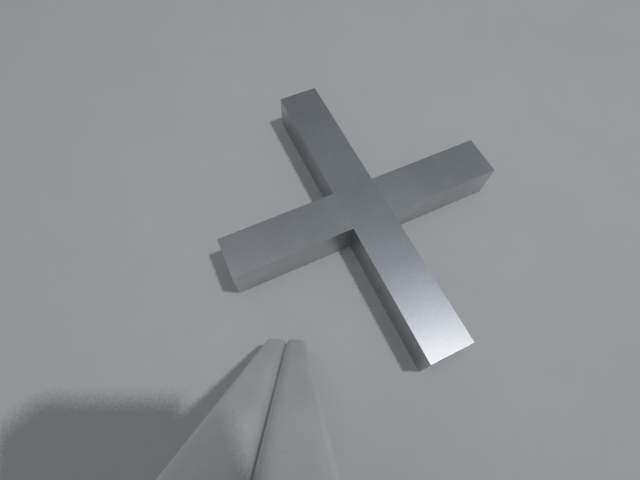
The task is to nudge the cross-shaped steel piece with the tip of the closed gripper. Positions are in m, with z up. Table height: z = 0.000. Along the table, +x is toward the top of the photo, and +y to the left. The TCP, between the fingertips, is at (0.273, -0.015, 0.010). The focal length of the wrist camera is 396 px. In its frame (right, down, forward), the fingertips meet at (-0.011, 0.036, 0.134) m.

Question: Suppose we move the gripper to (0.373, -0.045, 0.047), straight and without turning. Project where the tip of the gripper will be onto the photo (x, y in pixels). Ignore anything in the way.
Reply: (371, 49)

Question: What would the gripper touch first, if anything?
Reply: Nothing
